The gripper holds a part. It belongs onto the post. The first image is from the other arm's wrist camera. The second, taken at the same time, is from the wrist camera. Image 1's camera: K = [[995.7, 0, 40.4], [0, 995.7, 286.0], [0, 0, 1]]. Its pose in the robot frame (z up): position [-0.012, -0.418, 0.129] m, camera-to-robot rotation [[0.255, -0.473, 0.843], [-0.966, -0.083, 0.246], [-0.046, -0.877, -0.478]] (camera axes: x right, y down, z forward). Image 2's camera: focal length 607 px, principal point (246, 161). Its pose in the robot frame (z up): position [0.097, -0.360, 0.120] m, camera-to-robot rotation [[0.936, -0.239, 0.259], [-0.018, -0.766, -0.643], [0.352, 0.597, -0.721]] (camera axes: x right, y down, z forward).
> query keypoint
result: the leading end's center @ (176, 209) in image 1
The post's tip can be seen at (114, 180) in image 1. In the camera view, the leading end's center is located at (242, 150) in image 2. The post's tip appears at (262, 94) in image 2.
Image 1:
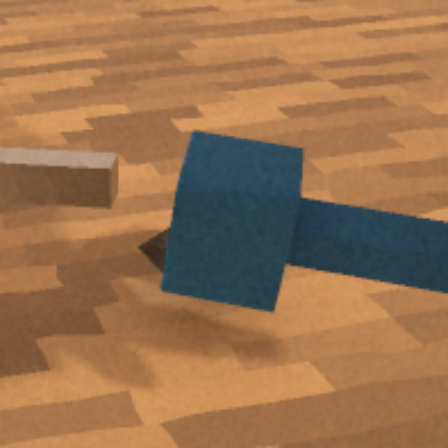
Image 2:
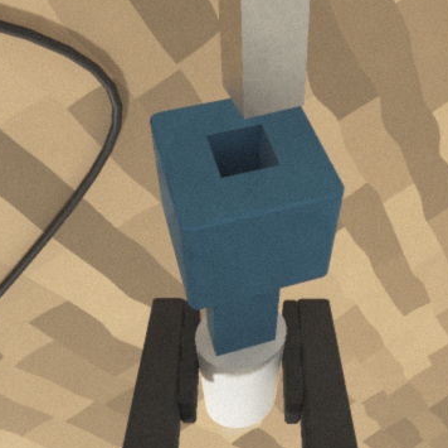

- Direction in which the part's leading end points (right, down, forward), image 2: [0.01, -0.68, -0.74]
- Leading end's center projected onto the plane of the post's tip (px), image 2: (240, 79)
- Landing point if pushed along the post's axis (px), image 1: (113, 205)
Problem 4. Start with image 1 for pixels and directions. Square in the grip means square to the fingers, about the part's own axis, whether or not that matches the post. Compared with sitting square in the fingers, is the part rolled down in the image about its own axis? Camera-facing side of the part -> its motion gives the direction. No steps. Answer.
No
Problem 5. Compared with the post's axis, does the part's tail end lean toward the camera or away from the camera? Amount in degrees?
4.1° away
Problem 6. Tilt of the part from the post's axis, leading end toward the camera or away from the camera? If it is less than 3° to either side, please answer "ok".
Toward
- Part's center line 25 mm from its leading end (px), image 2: (241, 276)
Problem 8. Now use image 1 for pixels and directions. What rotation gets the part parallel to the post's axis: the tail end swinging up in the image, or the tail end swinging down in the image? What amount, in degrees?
6.3° up
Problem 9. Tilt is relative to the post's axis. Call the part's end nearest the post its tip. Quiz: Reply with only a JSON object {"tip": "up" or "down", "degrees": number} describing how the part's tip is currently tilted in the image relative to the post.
{"tip": "up", "degrees": 6.3}
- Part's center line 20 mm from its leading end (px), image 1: (323, 235)
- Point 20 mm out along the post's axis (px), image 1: (260, 189)
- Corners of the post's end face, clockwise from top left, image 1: (118, 153), (118, 192), (110, 208), (110, 168)
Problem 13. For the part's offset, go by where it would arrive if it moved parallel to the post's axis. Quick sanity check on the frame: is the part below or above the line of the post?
Below
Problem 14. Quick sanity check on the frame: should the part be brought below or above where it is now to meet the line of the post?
Above
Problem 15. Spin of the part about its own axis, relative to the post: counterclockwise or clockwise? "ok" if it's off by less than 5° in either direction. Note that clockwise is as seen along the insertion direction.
ok
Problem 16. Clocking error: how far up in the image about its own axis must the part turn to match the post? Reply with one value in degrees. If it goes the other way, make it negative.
3.8
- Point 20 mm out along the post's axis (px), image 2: (262, 240)
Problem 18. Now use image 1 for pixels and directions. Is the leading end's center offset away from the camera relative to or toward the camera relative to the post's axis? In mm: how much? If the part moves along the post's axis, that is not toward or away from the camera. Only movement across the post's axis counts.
0 mm
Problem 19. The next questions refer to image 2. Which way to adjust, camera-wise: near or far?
Near.
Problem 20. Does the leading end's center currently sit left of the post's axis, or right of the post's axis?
Left
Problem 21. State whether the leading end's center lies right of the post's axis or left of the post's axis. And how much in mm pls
2 mm left
